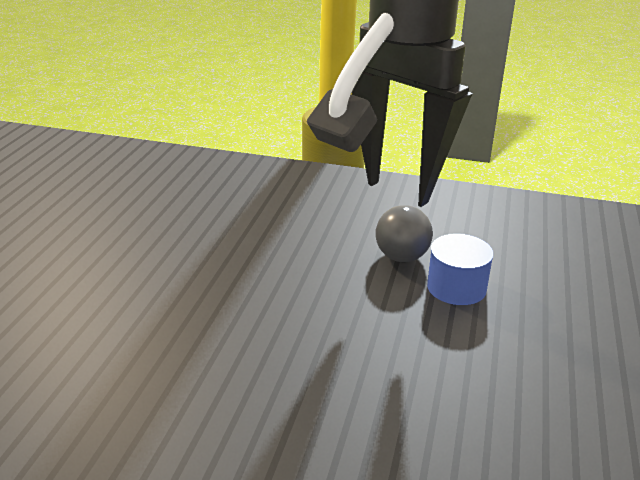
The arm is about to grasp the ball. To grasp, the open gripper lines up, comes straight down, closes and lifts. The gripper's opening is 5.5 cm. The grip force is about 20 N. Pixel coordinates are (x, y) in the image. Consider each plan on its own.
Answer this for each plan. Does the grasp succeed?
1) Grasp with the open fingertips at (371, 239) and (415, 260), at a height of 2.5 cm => No
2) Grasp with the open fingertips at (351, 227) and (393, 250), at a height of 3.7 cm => No
